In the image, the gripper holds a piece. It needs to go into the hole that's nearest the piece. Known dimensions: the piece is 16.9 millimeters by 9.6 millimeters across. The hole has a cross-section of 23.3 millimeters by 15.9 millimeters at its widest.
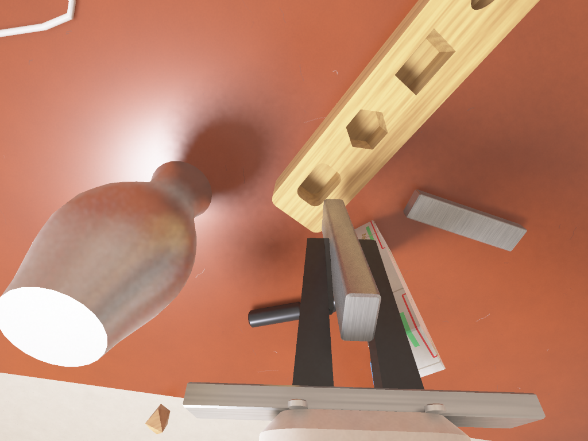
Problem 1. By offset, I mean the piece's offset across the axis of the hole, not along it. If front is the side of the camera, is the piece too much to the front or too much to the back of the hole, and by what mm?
Too much to the back, 8.8 mm.
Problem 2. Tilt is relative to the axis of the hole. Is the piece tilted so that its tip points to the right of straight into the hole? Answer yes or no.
no
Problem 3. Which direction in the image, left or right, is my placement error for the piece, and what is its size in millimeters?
Right, 4.3 mm
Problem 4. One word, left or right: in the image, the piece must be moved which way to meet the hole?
left
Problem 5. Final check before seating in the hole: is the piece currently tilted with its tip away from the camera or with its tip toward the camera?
It is tilted with its tip 2° away from the camera.
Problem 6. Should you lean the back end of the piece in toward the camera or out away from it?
away
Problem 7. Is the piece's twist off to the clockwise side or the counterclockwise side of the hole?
counterclockwise
